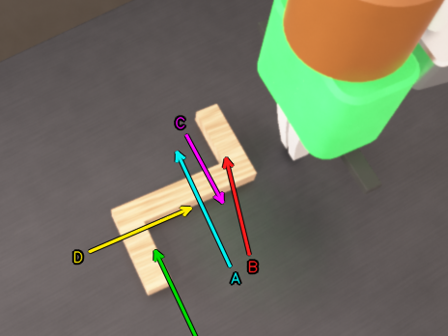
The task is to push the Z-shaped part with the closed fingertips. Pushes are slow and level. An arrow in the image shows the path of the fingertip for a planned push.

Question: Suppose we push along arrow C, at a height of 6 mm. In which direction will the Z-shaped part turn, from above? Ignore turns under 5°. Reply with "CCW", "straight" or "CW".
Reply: CW
